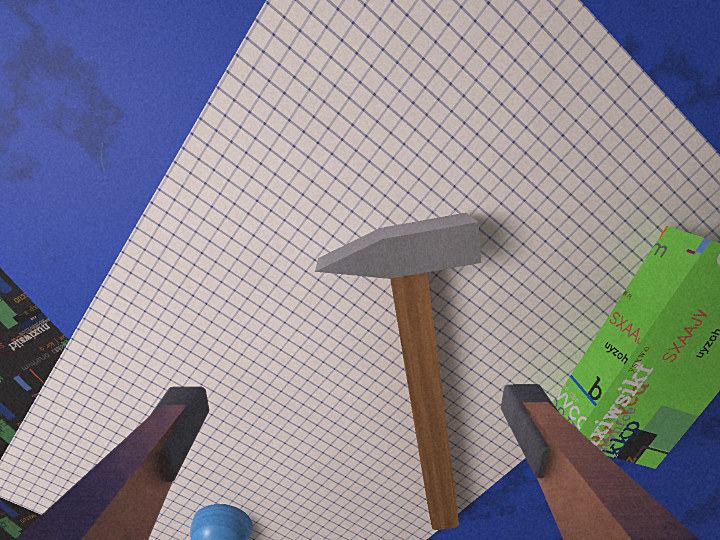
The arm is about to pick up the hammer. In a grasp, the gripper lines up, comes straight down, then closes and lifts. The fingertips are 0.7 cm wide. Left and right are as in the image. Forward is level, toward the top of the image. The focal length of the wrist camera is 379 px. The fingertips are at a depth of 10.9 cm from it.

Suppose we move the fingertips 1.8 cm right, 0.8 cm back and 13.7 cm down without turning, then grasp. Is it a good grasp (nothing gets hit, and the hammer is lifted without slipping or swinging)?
No
